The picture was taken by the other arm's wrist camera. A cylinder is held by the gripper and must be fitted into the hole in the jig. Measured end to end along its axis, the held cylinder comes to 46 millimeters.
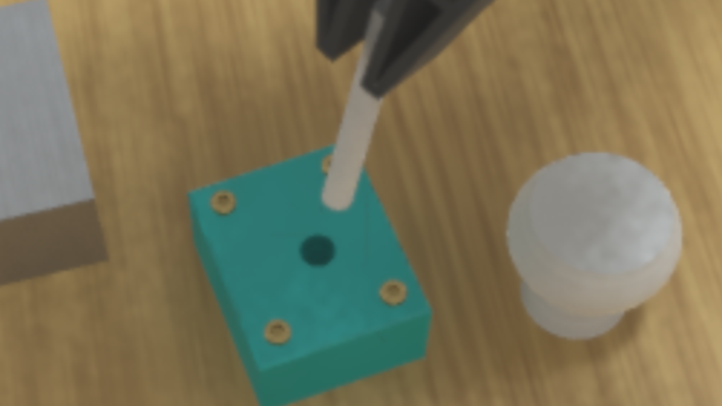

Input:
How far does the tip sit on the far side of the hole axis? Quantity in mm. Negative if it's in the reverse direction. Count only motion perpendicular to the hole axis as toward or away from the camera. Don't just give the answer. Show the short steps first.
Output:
Tip at [336, 197], hole at [317, 250]
Gap along the axis ≈ 17.7 mm
Pushed straight in, it lands at [335, 247]
Its miss has a component of 3.1 px farther from the camera
Scale that way ≈ 4.67 px/mm
Offset = 3.1 / 4.67 = 0.7 mm
So: 0.7
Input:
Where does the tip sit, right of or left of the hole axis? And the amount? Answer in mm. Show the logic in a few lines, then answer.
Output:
Tip at [336, 197], hole at [317, 250]
Gap along the axis ≈ 17.7 mm
Pushed straight in, it lands at [335, 247]
Its miss has a component of 17.4 px right
Scale that way ≈ 5.37 px/mm
Offset = 17.4 / 5.37 = 3.2 mm
So: 3.2 mm right
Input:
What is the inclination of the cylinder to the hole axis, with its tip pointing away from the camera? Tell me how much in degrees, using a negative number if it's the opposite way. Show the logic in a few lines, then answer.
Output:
If it were straight, the cylinder would be seen about 32° from end-on
It's seen about 40° from end-on
Its top leans 40 - 32 = 8° farther from the camera, so its tip points closer to the camera
So: -8
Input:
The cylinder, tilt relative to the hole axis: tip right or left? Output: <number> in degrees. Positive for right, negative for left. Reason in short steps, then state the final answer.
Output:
Tip at [336, 197]
20 mm back along its center line: [358, 121]
If it were straight, that would be at [339, 133]
The difference has a component of 19.3 px right
At about 6.1 px/mm, that's 19.3 / 6.1 = 3.2 mm
Its top leans asin(3.2 / 20) = 9° that way, so its tip points left
So: -9
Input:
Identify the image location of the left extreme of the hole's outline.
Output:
[299, 250]
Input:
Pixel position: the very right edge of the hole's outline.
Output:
[335, 251]
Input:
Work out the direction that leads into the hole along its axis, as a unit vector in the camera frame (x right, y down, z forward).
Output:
[0.04, 0.43, 0.90]
